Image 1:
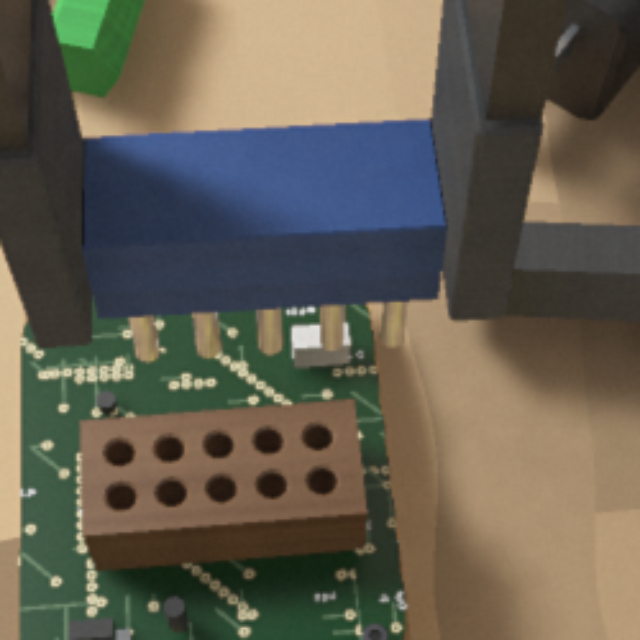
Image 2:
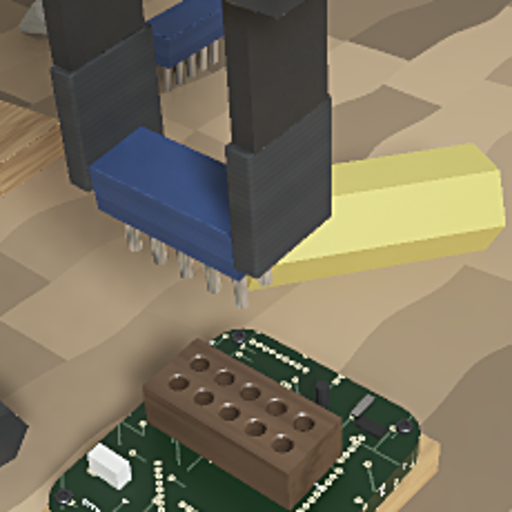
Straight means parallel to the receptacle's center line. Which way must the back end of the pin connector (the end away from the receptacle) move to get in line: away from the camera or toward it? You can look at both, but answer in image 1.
Toward it

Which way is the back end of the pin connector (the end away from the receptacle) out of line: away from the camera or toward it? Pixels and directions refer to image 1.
Away from the camera

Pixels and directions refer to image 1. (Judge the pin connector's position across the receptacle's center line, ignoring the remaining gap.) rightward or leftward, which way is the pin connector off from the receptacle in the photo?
rightward
